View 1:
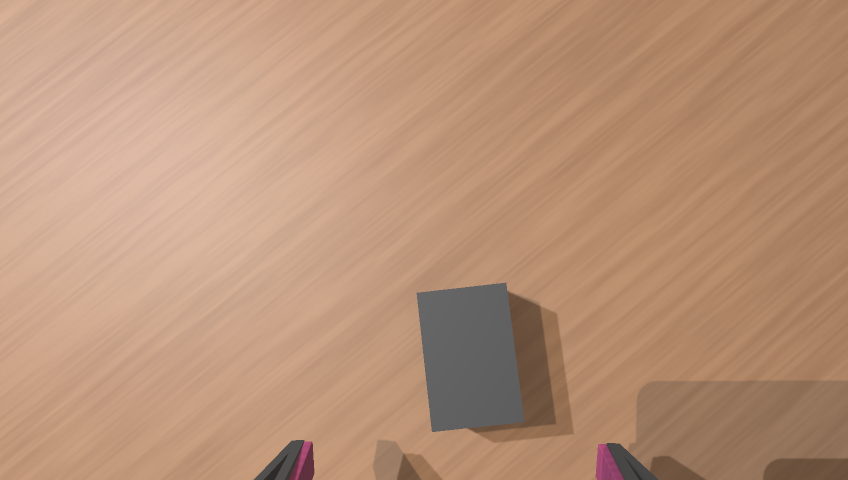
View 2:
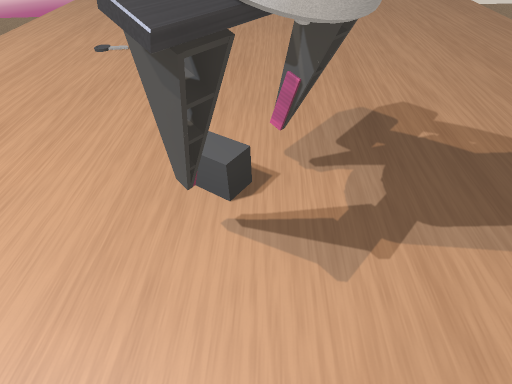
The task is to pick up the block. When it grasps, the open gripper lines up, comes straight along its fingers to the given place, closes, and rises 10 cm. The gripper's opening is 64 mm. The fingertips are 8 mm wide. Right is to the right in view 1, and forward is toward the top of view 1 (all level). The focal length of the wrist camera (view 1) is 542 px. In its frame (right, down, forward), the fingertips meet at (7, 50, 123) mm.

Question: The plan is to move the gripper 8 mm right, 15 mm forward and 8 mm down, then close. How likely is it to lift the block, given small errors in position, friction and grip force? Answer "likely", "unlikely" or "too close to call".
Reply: too close to call

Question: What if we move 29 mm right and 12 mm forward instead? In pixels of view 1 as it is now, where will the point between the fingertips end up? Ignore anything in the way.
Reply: (581, 405)

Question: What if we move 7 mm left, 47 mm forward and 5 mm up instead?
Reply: (421, 252)

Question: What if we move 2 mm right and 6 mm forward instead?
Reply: (463, 433)
